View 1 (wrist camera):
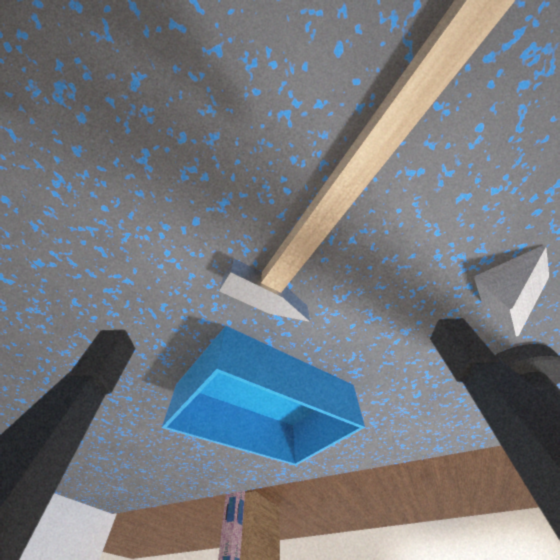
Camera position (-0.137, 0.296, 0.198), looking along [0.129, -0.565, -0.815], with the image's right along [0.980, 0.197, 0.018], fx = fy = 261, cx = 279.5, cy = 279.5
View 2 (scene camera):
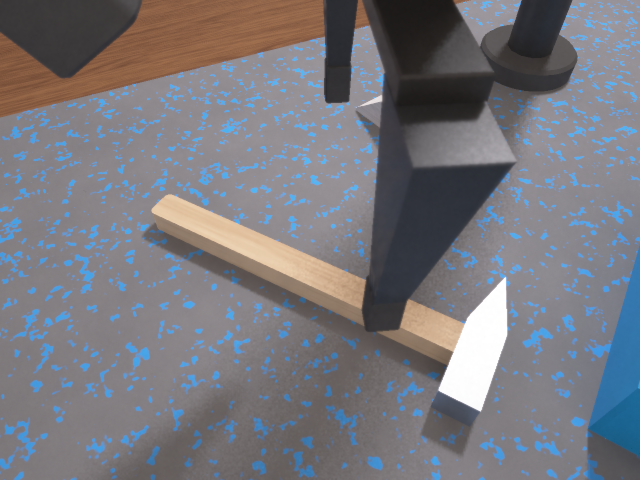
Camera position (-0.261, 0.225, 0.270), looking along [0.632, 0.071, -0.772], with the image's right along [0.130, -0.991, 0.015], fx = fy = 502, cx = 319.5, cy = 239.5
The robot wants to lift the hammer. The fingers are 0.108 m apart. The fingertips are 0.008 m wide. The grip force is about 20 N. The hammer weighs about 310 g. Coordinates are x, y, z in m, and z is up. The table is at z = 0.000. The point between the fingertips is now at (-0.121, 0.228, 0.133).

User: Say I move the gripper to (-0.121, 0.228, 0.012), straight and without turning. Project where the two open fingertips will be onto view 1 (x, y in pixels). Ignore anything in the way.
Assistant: (204, 213) and (351, 208)

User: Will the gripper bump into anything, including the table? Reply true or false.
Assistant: false

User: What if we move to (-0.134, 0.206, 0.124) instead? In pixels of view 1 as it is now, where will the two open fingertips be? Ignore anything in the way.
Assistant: (116, 354) and (369, 346)

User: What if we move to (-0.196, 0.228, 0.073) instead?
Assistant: (28, 231) and (241, 224)

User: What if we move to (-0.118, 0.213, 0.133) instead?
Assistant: (143, 364) and (419, 355)
